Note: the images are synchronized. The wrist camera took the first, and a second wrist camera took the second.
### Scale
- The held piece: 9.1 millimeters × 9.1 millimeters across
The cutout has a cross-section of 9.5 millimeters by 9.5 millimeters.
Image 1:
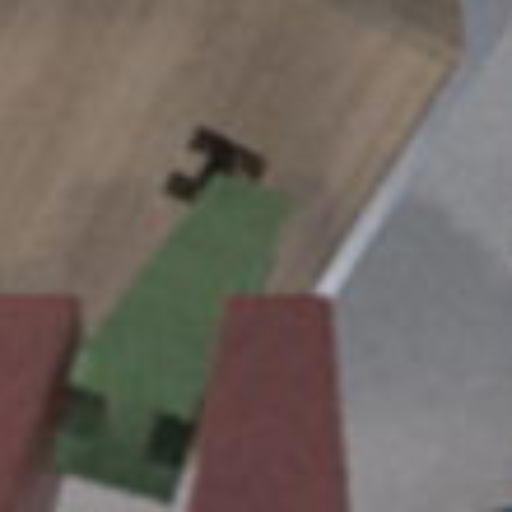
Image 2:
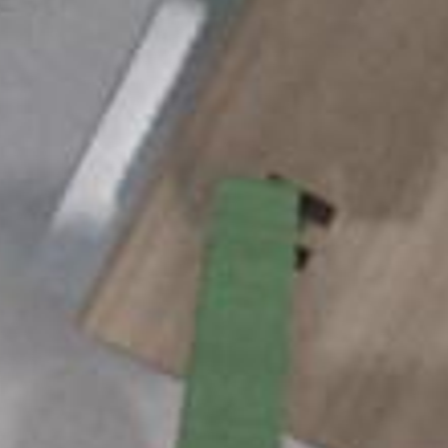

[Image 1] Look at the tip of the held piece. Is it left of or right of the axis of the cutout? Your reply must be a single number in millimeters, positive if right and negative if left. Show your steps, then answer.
Tip at (244, 222), cutout at (218, 177)
Gap along the axis ≈ 3.9 mm
Pushed straight in, it lands at (247, 205)
Its miss has a component of 34.6 px right
Scale that way ≈ 8.83 px/mm
Offset = 34.6 / 8.83 = 3.9 mm
Answer: 3.9
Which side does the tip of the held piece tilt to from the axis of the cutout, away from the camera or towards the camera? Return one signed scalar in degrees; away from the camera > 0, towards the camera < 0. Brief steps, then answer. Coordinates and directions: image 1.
If it were straight, the held piece would be seen about 31° from end-on
It's seen about 14° from end-on
Its back end leans 31 - 14 = 17° towards the camera, so its tip points away from the camera
Answer: 17
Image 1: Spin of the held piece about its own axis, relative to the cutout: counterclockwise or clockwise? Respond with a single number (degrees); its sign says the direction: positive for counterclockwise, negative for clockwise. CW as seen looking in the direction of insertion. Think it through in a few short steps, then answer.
Across its tip, its midline runs from (209, 212) to (280, 233)
Matched to the cutout, that would run from (213, 204) to (276, 241)
So it's rolled about 14° counterclockwise
Answer: 14
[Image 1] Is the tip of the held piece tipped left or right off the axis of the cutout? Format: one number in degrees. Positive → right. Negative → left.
5
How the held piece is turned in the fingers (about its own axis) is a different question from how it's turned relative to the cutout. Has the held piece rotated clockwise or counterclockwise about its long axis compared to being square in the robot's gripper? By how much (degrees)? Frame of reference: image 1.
clockwise, 16°
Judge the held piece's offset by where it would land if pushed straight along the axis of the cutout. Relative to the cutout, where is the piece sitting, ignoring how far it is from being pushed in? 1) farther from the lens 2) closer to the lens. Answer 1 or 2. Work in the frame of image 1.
1
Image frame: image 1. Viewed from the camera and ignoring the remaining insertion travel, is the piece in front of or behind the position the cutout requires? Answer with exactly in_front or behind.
behind
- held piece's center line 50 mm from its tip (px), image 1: (167, 357)
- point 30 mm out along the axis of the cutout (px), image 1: (185, 330)
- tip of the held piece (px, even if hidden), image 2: (253, 206)
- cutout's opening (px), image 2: (284, 223)
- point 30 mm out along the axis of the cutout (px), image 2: (257, 322)
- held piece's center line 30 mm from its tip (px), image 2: (233, 384)
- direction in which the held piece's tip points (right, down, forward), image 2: [-0.03, -0.61, 0.79]
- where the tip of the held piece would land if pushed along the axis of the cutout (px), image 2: (256, 196)
